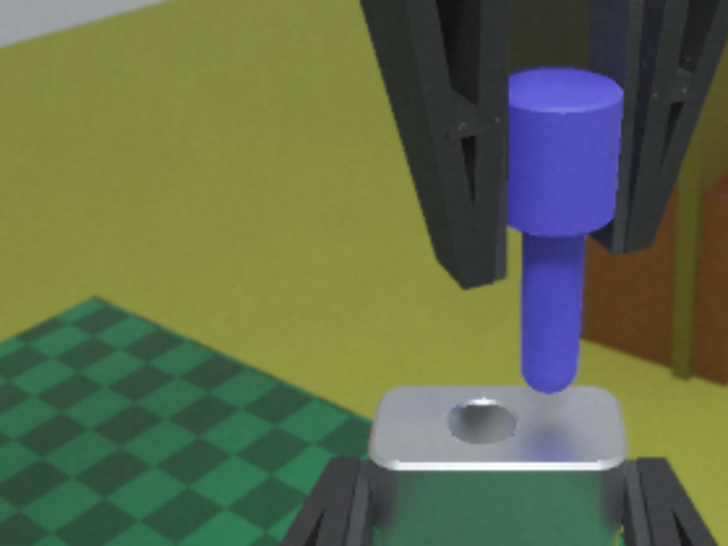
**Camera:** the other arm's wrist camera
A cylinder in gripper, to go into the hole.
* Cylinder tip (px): [548, 388]
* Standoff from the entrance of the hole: 3.0 mm
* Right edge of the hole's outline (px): [516, 421]
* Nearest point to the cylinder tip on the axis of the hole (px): [482, 404]
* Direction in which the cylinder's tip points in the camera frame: [0.00, 0.84, 0.55]

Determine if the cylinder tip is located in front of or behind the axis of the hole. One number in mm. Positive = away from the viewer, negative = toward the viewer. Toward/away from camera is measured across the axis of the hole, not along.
4.2
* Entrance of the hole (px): [482, 421]
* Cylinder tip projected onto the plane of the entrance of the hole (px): [547, 404]

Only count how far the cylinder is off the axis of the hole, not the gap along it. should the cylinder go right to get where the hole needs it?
no

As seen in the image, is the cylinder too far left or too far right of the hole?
Too far right
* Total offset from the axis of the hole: 10.3 mm
